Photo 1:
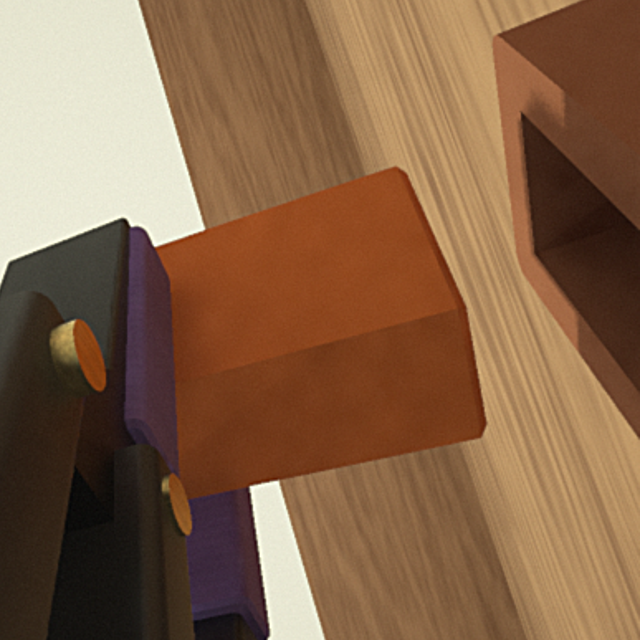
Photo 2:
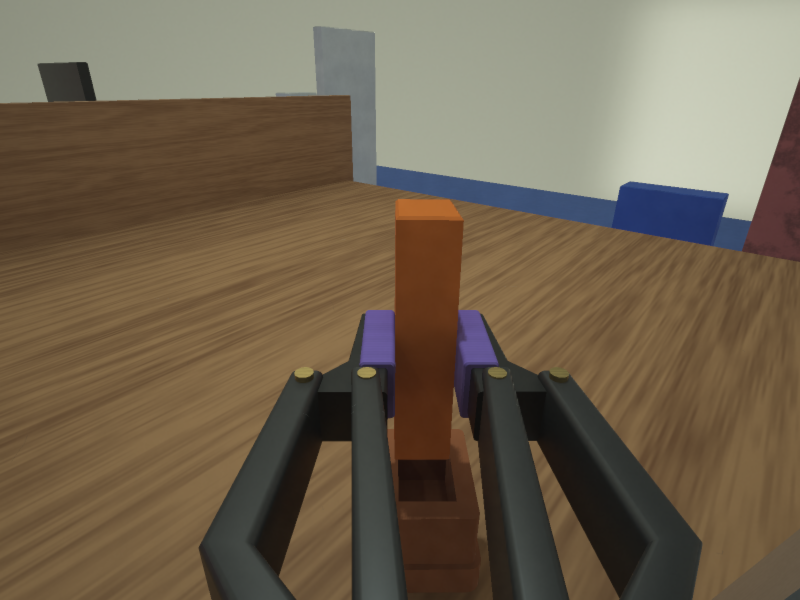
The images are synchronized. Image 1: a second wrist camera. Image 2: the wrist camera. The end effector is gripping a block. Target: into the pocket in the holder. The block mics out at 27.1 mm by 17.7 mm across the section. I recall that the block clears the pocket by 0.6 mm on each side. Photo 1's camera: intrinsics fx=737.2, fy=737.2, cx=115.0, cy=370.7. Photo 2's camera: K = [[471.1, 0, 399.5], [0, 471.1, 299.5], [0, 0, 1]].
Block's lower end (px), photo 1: (444, 291)
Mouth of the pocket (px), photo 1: (584, 254)
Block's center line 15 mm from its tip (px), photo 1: (306, 329)
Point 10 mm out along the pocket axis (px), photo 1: (477, 287)
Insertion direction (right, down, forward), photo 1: [0.91, -0.29, -0.29]
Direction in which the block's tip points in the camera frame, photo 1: [0.91, -0.25, -0.33]
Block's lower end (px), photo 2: (419, 434)
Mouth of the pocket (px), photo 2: (425, 468)
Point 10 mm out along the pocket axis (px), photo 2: (425, 446)
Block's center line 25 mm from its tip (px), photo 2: (421, 371)
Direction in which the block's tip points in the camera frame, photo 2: [-0.01, 0.93, 0.37]
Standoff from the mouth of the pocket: 12.5 mm
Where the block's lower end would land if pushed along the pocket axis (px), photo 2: (418, 461)
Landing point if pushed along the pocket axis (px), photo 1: (570, 252)
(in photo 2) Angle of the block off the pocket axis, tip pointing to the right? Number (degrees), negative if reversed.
0
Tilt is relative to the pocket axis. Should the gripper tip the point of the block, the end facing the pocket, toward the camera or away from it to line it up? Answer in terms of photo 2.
Away from it
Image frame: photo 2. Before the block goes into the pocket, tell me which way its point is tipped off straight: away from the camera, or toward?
Toward
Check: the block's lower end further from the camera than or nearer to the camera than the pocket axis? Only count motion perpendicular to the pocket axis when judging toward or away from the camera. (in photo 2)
Further
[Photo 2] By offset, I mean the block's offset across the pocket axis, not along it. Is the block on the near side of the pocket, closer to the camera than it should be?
No
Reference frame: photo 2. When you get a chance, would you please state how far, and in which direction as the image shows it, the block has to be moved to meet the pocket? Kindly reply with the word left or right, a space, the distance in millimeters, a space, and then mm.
right 2.3 mm
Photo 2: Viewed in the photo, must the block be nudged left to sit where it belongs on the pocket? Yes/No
No
